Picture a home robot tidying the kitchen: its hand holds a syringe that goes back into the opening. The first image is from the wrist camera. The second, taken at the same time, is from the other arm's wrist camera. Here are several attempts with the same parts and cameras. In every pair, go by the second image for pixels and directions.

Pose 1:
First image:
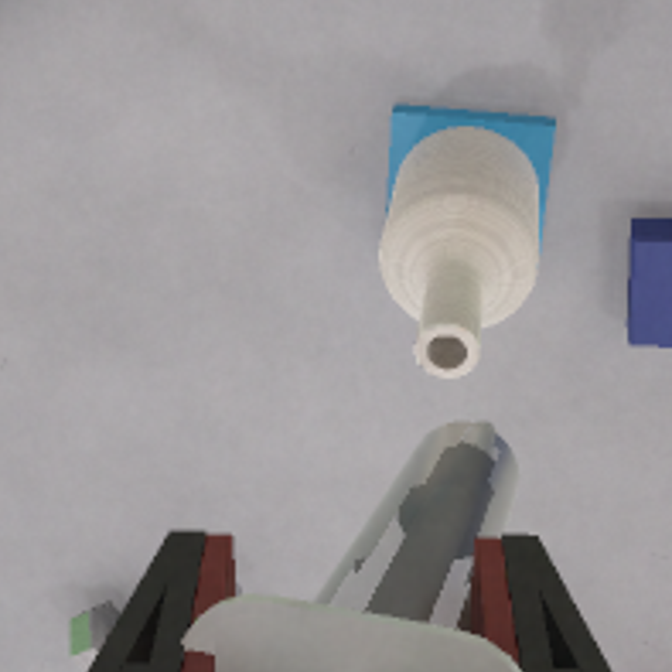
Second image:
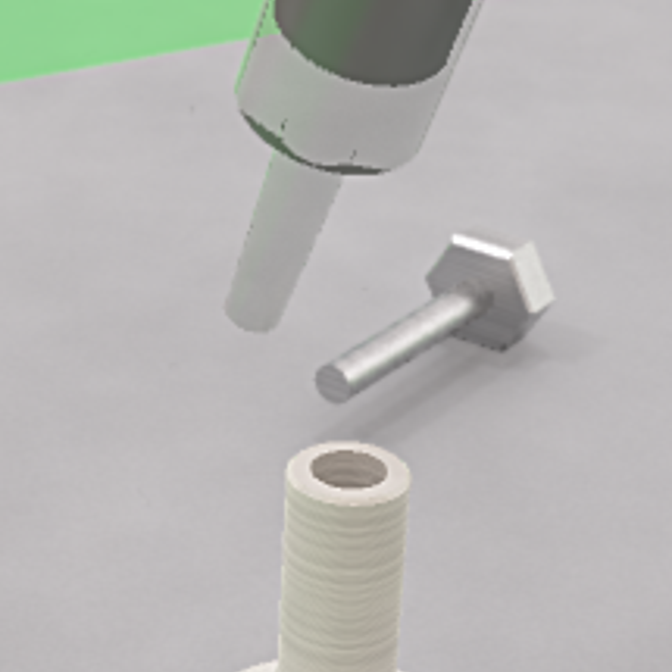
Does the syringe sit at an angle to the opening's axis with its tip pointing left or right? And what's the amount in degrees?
Left, 14 degrees

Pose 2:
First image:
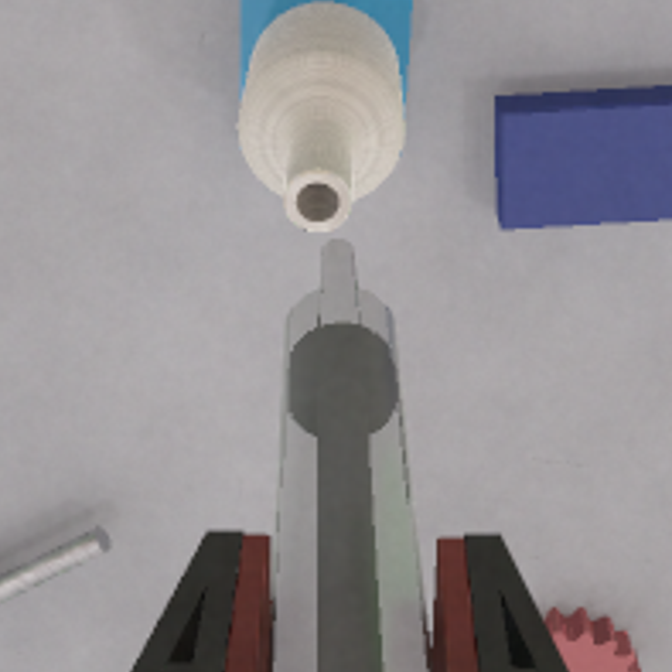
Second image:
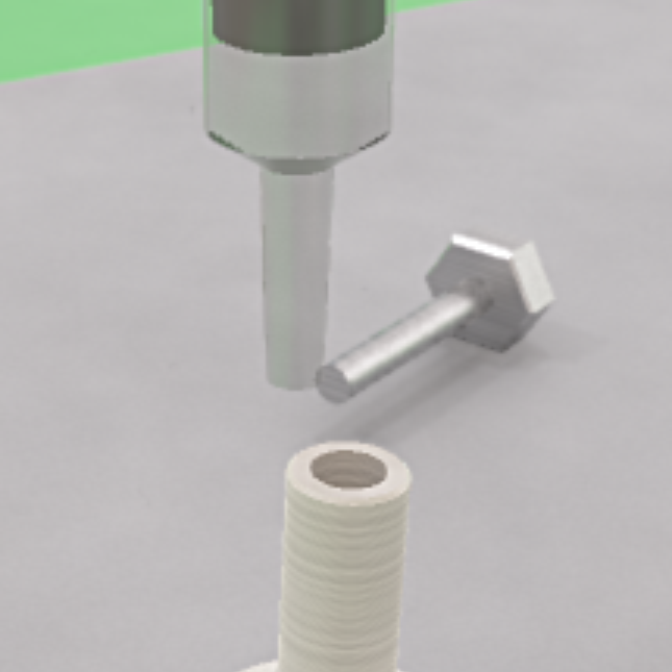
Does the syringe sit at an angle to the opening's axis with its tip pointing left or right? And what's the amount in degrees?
Right, 2 degrees

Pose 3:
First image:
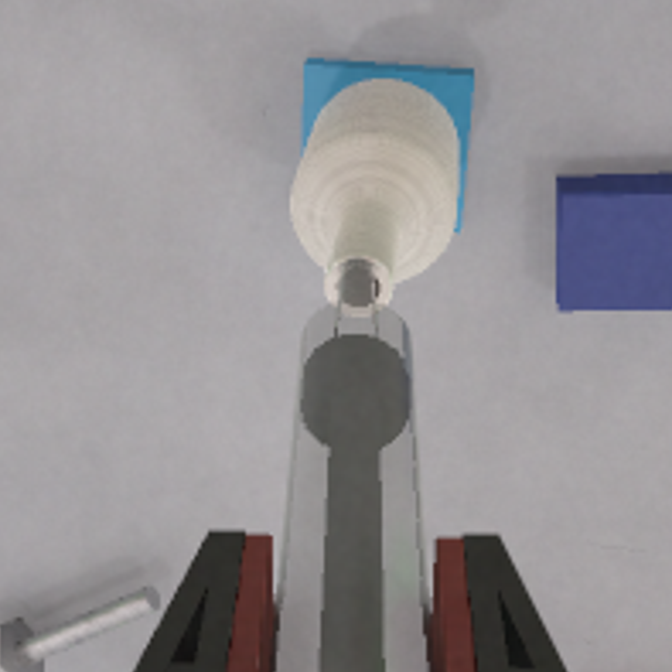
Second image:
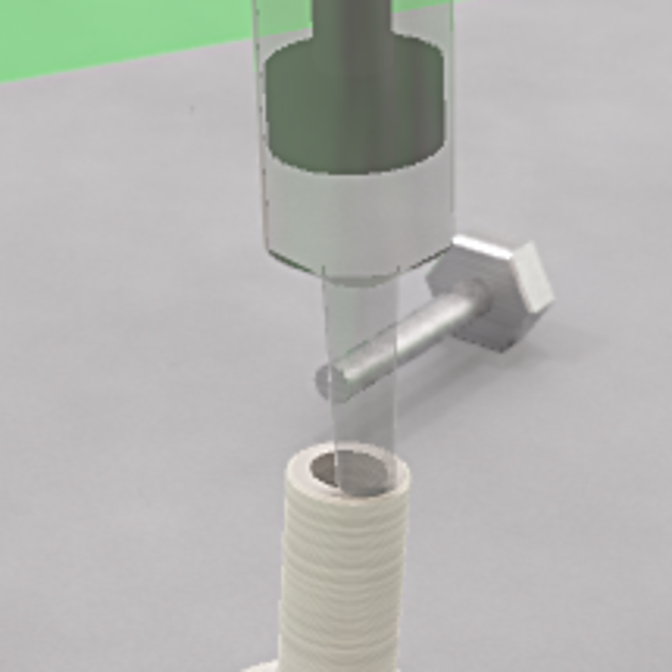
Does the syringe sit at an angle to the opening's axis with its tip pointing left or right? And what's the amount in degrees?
Right, 5 degrees

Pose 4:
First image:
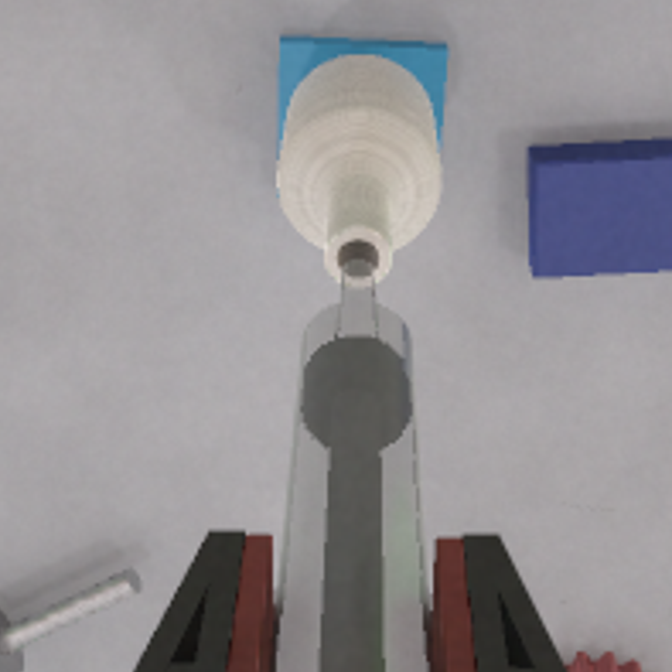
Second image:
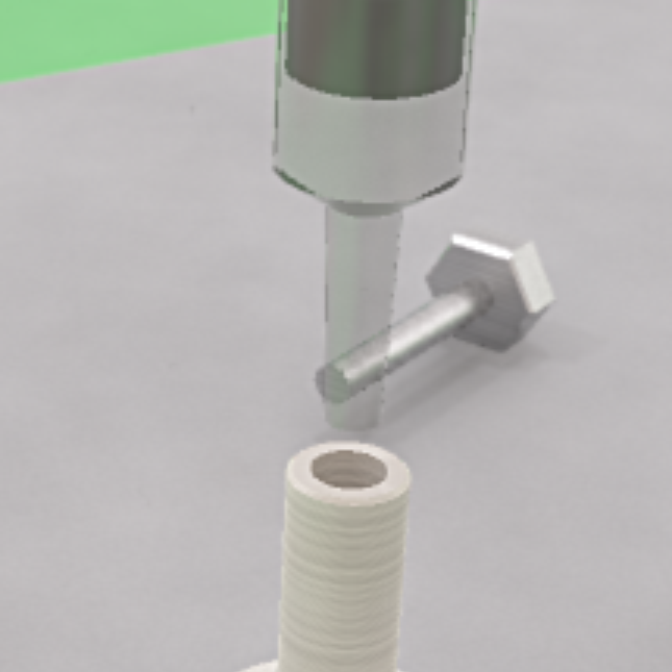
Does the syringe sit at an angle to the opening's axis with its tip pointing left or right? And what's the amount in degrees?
0 degrees
